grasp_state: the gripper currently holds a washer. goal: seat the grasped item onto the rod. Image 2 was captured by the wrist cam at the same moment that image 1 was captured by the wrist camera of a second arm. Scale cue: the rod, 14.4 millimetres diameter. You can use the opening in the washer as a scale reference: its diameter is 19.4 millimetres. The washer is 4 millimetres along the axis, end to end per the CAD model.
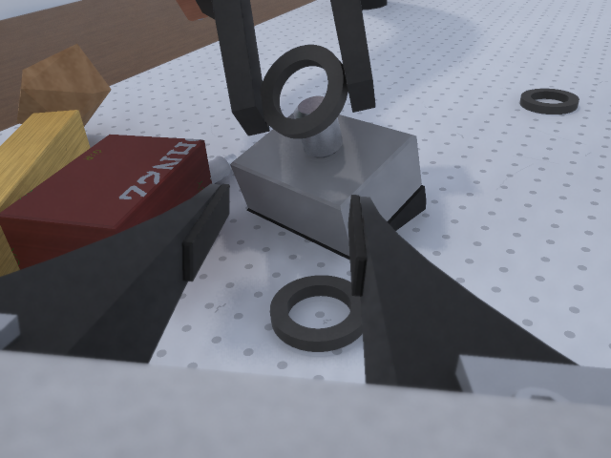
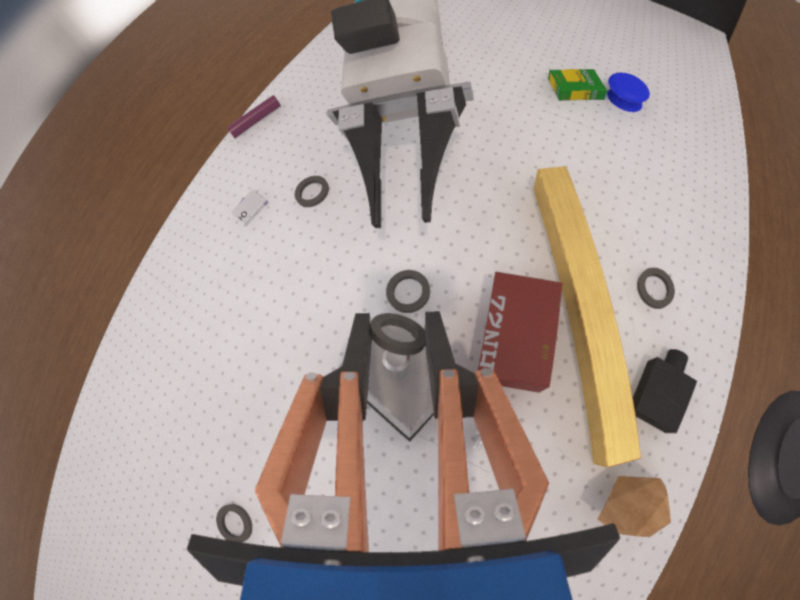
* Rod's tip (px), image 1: [312, 104]
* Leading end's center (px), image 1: [306, 94]
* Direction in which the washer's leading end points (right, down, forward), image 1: [0.46, 0.19, 0.87]
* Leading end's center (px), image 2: [396, 336]
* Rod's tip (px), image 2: [396, 357]
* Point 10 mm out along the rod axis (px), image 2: [395, 349]
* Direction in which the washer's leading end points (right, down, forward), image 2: [-0.28, 0.83, 0.47]
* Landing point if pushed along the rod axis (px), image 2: [397, 343]
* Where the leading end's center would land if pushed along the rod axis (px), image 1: [311, 117]
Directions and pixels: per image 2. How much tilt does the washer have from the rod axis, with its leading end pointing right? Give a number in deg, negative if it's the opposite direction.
-18
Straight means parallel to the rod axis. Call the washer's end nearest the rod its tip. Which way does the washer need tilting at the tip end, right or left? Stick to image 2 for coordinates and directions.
Right
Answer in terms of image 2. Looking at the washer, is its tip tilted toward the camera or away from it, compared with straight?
toward
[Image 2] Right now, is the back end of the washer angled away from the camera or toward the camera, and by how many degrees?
Away from the camera, 30 degrees
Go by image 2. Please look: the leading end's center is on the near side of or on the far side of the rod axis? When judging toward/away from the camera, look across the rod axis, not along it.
Far side
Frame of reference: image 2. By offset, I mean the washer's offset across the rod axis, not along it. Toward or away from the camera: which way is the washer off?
Away from the camera
